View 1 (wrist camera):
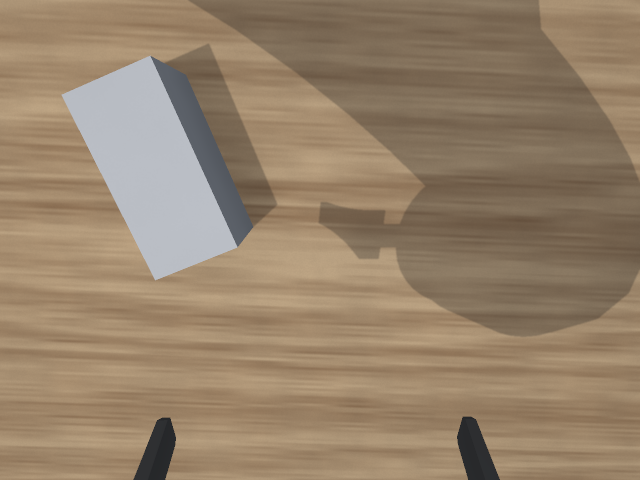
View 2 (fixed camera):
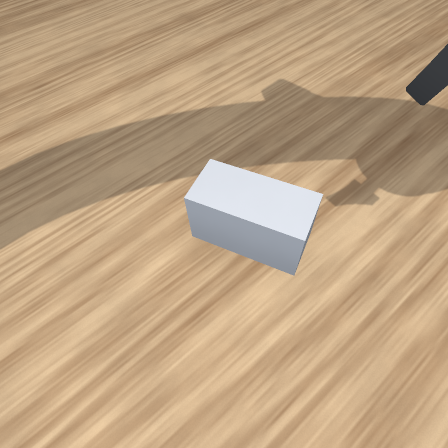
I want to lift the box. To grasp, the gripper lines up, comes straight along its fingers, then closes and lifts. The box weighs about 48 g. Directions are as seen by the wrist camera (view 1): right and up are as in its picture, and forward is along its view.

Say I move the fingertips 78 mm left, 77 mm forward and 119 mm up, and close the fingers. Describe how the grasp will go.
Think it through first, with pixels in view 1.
Open fingertips: (55, 83) and (227, 83)
Their height above the table: 42 mm
Way in: clear.
The fingers overlap it by 11 mm from their tips.
Width at the pads: 44 mm
Once gripped, the pads press on it about 10° from head-on.
Weight: about 48 g
Center of mass: (171, 170)
The pads can hold that.
Answer: It's held firmly, and lifts cleanly.
